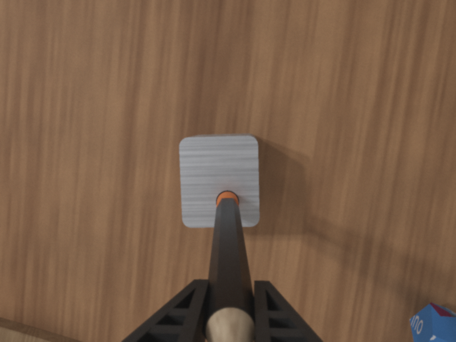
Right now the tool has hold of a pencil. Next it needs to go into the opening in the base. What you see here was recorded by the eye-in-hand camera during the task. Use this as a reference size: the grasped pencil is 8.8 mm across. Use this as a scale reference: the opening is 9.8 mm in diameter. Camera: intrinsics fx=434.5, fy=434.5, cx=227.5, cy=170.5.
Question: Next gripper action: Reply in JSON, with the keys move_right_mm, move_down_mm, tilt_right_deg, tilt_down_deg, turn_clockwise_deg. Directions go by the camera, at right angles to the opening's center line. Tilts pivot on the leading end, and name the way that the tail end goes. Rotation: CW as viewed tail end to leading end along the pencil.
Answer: {"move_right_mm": 0.0, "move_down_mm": 0.2, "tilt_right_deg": -3, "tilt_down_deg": 1, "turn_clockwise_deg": 0}
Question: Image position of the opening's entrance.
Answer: (227, 202)
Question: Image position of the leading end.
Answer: (227, 201)
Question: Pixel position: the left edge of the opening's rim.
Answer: (215, 201)
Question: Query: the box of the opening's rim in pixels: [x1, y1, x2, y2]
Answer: [216, 190, 239, 213]
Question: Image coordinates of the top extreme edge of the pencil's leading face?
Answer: (227, 193)
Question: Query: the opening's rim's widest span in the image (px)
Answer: 23
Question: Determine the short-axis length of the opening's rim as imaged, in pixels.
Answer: 23
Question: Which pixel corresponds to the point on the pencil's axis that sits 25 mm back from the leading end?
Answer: (227, 213)
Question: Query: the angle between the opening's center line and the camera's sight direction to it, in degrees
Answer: 11
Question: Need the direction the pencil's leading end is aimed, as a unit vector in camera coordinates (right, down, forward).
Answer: [0.00, -0.10, 0.99]
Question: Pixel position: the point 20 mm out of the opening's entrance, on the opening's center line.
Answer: (224, 211)
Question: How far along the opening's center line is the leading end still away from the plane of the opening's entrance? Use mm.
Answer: Can't tell exactly when looking along the axis: roughly 0 to 4 mm. A side view would help.
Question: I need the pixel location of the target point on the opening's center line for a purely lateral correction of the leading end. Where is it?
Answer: (227, 202)
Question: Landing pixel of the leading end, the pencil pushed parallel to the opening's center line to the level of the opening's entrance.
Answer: (227, 201)
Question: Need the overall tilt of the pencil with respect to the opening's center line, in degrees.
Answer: 3
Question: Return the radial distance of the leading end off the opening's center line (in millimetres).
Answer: 0.2
